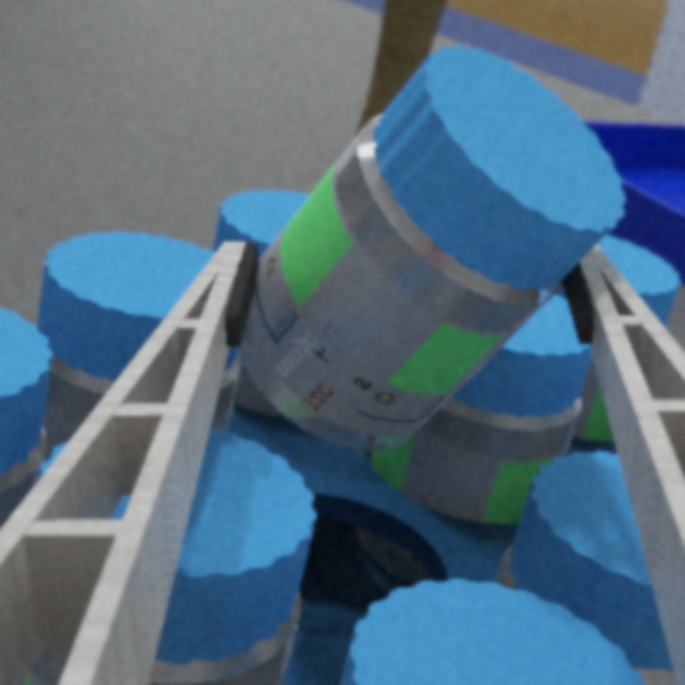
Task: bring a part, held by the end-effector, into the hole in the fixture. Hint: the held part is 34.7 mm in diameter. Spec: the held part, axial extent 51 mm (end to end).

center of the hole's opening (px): (332, 560)
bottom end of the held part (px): (324, 361)
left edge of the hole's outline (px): (216, 534)
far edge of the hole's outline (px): (345, 498)
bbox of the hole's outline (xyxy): [214, 493, 448, 639]
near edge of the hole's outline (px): (318, 635)
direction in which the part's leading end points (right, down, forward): [-0.56, 0.62, 0.55]
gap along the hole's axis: 30.9 mm
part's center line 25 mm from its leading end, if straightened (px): (358, 210)
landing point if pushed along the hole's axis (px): (286, 529)

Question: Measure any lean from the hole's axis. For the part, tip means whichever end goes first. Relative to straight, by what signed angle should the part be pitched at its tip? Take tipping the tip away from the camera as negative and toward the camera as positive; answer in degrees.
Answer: +15.5°

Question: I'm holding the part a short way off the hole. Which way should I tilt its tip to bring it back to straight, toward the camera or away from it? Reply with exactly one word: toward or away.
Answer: toward

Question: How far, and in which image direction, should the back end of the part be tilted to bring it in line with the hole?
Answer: 23.0° to the left

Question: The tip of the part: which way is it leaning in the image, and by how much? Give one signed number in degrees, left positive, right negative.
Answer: 23.0°

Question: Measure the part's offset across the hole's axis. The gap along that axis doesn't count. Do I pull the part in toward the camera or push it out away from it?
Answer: Pull it in toward the camera, 5.6 mm.

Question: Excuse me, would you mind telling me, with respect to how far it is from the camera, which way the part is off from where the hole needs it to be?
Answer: Too far from the camera

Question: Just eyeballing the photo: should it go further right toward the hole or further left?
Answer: It should go further right.

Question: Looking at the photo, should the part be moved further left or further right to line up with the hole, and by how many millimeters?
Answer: Further right, 8.3 mm
